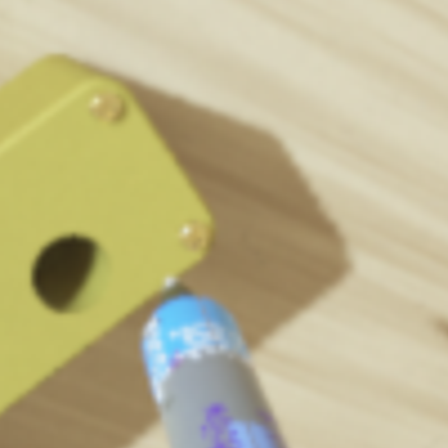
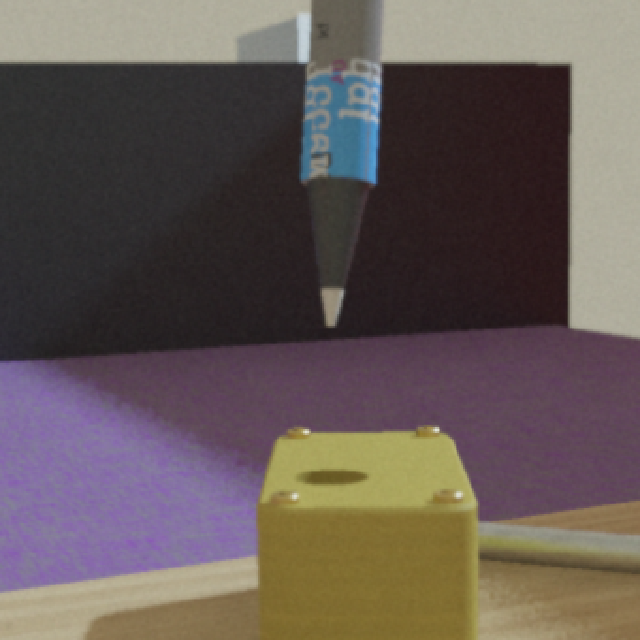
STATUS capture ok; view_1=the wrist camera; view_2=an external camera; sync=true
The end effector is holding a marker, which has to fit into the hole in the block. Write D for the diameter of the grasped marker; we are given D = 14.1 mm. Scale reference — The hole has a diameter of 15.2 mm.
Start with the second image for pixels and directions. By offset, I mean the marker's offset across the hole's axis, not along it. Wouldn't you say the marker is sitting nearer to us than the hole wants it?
Yes

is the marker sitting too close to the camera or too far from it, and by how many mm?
too close to the camera, 11 mm

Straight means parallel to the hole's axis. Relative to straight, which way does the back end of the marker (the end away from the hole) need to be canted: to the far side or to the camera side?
Camera side

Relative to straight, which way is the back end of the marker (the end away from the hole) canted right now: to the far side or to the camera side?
Far side
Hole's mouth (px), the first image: (71, 274)
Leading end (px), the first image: (171, 281)
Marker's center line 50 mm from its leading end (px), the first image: (212, 404)
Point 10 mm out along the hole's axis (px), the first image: (85, 289)
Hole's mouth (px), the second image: (331, 477)
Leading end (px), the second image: (330, 325)
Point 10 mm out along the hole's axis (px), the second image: (330, 428)
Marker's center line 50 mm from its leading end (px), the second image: (344, 65)
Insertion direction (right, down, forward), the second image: [0.03, 0.99, 0.15]
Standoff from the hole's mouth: 32 mm
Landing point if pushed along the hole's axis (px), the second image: (333, 488)
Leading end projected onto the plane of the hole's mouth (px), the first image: (118, 235)

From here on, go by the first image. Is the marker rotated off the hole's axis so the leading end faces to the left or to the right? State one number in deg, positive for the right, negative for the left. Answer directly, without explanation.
11.5

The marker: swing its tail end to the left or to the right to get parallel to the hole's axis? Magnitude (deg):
Right, 11.5°

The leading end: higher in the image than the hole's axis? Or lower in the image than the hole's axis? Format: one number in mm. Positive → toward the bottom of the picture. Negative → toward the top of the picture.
-6

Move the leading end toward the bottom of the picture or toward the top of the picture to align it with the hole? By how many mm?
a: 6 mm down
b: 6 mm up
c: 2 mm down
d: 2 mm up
a
